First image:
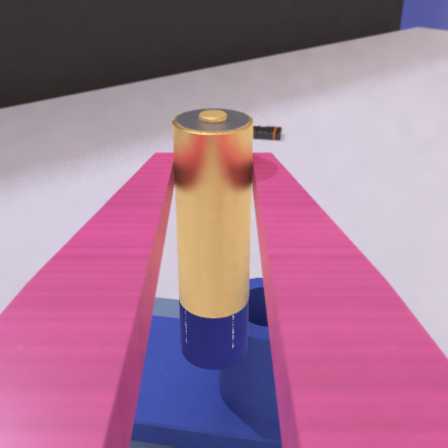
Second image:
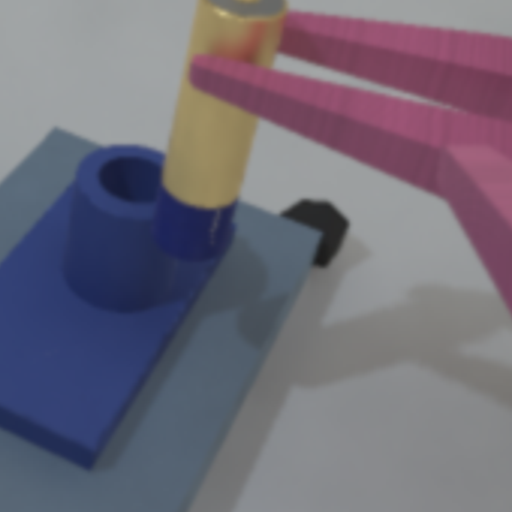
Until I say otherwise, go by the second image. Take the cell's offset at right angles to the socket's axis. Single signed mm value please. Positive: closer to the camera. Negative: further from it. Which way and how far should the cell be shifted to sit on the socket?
-18.1

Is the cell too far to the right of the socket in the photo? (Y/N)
Y
